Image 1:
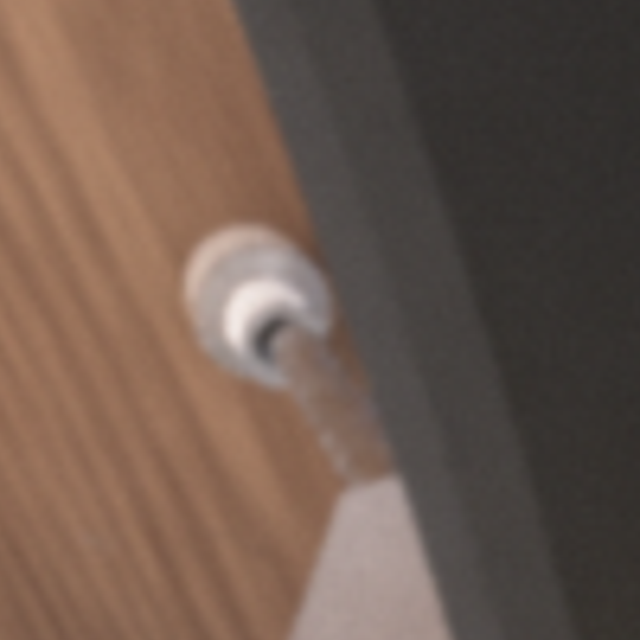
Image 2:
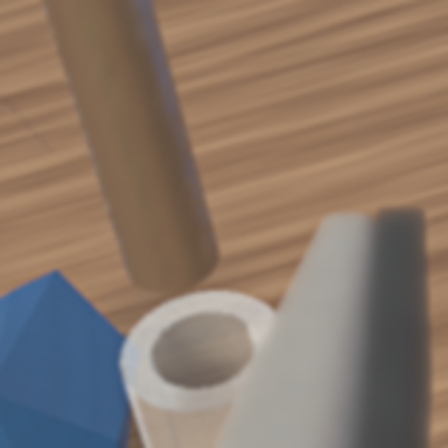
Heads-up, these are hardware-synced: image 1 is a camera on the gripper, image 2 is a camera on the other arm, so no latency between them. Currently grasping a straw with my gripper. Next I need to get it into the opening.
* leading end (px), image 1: (296, 348)
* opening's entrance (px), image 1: (281, 344)
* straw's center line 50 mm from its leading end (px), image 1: (336, 406)
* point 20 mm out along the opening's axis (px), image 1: (294, 364)
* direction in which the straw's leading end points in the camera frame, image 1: [-0.01, -0.31, 0.95]
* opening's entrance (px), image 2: (203, 349)
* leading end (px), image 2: (173, 260)
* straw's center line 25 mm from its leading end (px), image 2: (109, 42)
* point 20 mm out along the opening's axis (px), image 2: (159, 192)
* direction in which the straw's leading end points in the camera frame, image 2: [0.09, 0.67, 0.74]
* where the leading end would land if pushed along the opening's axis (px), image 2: (195, 338)
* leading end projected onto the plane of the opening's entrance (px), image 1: (290, 338)
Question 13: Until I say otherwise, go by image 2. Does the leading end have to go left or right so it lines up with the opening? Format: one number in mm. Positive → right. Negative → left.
+0.5
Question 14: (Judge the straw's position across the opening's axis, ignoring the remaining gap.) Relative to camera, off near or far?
Far
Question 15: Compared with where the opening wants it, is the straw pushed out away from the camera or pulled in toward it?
Pushed out
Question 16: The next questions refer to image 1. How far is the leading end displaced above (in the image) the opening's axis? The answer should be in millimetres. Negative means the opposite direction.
+1.1
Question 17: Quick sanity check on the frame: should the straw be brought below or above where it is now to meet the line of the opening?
Below
